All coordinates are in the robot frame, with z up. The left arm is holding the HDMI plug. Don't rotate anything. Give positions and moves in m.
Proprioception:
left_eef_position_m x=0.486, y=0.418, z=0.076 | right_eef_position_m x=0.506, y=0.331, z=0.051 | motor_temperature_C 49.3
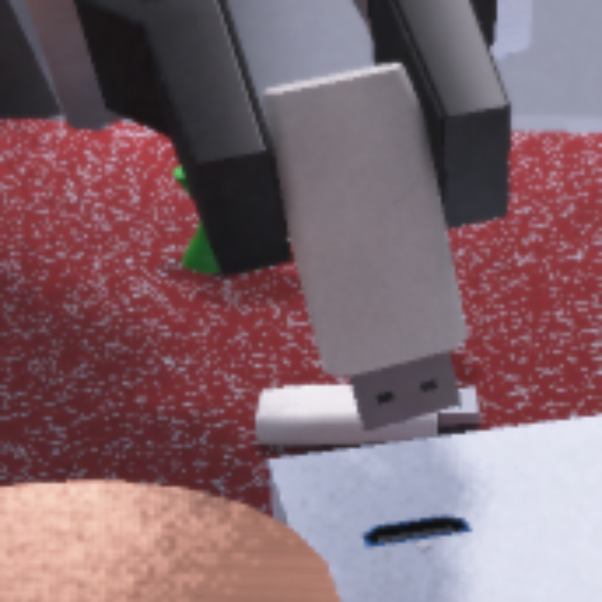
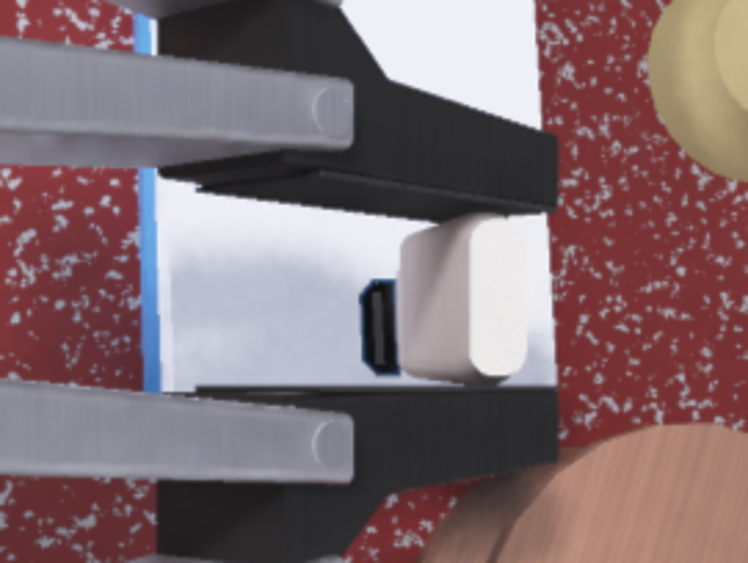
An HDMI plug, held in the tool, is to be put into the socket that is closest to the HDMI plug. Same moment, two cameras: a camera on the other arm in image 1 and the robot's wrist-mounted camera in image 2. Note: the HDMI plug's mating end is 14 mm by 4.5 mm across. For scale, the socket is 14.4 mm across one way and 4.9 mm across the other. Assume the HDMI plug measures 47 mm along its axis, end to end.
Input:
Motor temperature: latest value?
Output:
49.3 C
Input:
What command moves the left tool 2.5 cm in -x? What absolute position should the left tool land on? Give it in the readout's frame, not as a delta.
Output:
x=0.461, y=0.418, z=0.076
